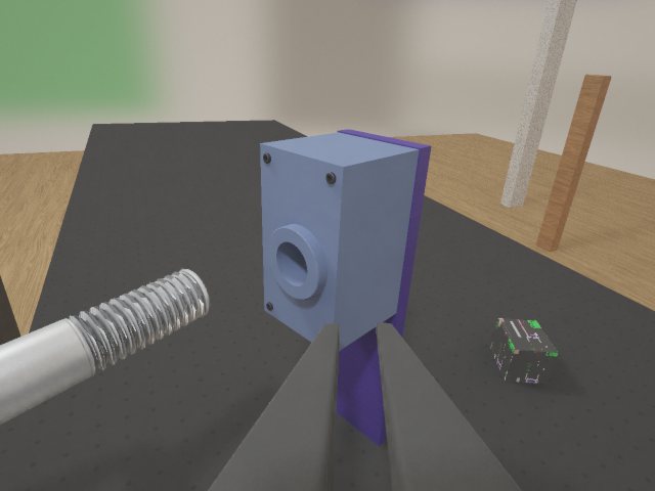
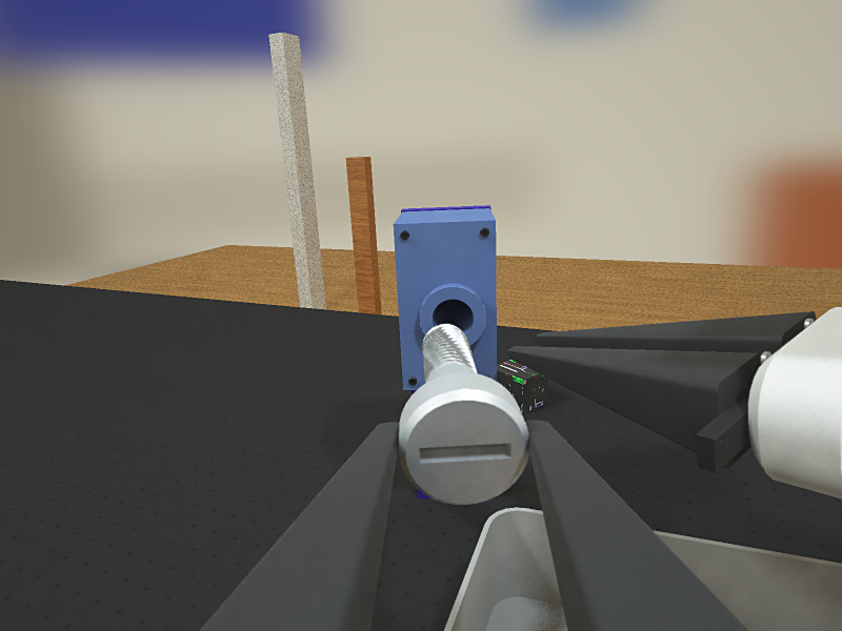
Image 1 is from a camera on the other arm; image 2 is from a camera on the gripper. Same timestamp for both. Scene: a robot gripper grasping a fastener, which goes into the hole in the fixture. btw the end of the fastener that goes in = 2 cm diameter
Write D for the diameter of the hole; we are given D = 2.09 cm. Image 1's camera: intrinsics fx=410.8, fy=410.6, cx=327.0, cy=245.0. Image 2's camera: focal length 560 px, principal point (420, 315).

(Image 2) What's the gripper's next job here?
Tilt the fastener's tail end 5° left, pivoting on its tip. Shift the fastener 3.3 mm right and 2.6 mm away from the camera. Then slide it straight in.
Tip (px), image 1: (195, 292)
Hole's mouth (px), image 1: (291, 264)
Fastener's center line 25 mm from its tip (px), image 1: (130, 322)
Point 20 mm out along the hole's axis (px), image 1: (254, 279)
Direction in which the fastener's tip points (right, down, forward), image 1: [0.63, -0.33, 0.70]
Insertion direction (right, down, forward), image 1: [0.70, -0.28, 0.66]
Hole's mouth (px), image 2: (452, 318)
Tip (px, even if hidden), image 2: (445, 344)
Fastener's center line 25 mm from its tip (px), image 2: (449, 368)
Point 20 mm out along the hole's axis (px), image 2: (452, 331)
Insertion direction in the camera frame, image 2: [0.06, -0.30, 0.95]
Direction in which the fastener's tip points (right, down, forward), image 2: [-0.03, -0.32, 0.95]
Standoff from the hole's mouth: 45.2 mm
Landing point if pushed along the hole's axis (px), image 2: (446, 313)
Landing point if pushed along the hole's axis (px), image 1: (286, 256)
